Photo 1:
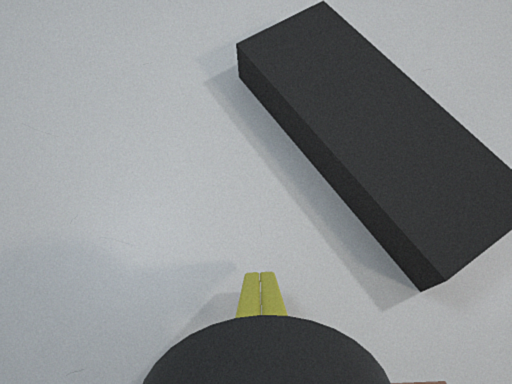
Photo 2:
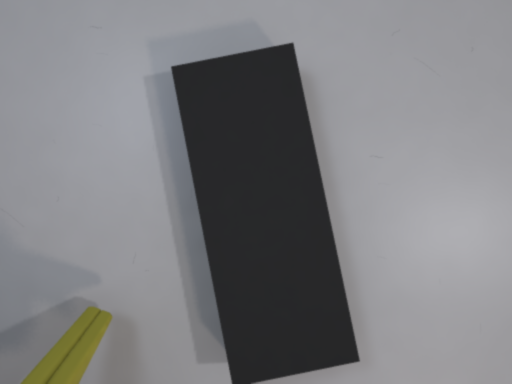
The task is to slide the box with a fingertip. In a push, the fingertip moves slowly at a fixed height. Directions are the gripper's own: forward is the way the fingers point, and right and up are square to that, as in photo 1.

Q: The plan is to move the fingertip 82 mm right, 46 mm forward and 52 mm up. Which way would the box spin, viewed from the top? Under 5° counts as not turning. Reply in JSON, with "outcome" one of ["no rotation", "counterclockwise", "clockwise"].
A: {"outcome": "counterclockwise"}

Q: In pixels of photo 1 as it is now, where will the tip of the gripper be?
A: (404, 142)

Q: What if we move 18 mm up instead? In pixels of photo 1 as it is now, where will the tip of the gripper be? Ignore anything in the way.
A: (258, 239)

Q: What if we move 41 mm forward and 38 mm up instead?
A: (255, 175)

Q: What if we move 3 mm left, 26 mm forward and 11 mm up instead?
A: (251, 231)

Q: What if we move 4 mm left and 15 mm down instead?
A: (252, 304)
